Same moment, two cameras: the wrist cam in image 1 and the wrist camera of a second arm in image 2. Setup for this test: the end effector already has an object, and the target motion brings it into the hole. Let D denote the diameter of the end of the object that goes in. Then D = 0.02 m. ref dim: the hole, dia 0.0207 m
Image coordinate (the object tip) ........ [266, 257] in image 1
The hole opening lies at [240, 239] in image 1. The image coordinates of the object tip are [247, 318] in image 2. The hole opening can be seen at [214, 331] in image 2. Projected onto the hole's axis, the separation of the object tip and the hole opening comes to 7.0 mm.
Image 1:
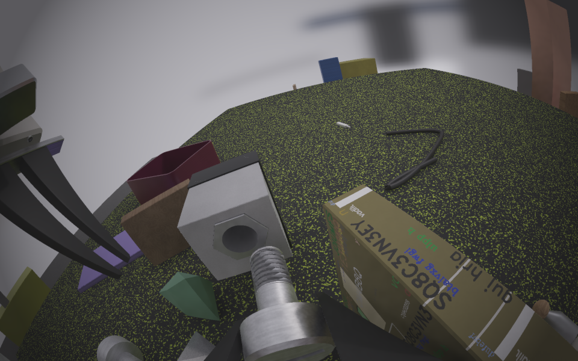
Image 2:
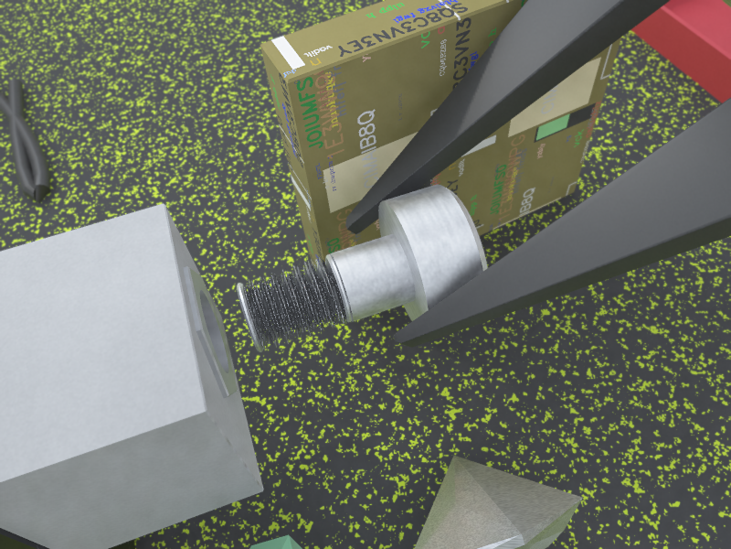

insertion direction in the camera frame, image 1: [-0.24, -0.43, 0.87]
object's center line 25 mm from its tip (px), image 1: [274, 292]
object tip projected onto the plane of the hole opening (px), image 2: [221, 326]
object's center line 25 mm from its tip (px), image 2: [336, 289]

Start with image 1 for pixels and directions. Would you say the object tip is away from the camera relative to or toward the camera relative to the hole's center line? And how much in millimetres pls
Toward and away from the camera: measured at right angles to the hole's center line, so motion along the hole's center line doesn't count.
10.6 mm away

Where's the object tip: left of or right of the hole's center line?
right

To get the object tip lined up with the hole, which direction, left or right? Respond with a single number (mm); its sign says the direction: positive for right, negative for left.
-13.2
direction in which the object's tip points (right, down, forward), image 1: [-0.24, -0.43, 0.87]
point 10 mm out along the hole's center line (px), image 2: [255, 318]
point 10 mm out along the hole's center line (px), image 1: [241, 251]
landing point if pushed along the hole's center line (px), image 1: [264, 249]
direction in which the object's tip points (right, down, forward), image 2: [-0.94, 0.31, -0.14]

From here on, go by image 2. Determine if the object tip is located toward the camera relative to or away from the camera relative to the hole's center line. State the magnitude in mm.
16.9 mm away

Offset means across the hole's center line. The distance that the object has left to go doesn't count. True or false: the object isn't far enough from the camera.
False

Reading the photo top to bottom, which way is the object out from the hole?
Toward the top

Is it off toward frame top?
Yes
